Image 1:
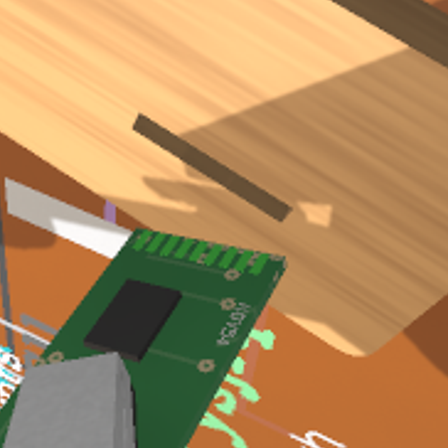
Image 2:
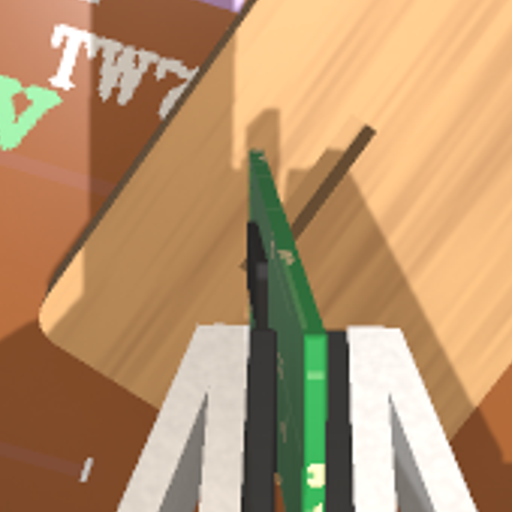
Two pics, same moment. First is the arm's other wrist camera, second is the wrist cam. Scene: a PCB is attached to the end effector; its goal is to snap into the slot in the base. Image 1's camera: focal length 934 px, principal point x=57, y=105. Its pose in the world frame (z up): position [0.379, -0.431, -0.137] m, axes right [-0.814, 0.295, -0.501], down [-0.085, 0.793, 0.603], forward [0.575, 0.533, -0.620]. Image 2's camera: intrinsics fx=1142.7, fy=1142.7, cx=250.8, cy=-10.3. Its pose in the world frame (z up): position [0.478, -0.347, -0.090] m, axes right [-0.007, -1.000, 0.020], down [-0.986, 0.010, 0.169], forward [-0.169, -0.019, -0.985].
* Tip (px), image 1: x=208, y=245
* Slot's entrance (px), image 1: x=210, y=167
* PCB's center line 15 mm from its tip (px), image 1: x=153, y=329
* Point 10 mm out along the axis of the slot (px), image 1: x=177, y=221
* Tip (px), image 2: x=255, y=239
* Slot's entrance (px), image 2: x=307, y=199
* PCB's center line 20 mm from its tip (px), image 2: x=276, y=320
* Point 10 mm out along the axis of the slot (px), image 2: x=313, y=232
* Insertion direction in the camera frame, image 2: [-0.02, -0.17, 0.99]
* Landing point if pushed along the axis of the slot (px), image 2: x=254, y=214
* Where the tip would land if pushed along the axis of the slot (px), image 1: x=231, y=205
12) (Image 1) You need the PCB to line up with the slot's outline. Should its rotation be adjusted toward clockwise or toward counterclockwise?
It should be adjusted toward clockwise.
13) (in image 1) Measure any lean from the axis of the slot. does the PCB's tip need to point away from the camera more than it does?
no
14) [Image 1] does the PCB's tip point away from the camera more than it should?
yes
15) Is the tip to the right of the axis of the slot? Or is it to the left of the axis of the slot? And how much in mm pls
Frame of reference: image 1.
Right, 5 mm
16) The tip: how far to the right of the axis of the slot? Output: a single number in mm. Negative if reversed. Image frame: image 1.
5
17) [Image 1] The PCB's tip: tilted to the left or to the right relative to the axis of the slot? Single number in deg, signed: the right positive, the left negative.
2.6
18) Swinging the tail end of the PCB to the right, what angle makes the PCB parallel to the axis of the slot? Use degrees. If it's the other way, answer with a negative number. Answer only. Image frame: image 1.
2.6
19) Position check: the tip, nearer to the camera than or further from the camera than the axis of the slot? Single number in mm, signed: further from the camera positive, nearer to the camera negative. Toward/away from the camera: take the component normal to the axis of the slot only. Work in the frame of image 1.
4
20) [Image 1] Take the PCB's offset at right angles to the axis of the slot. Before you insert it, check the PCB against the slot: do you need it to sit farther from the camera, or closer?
Closer
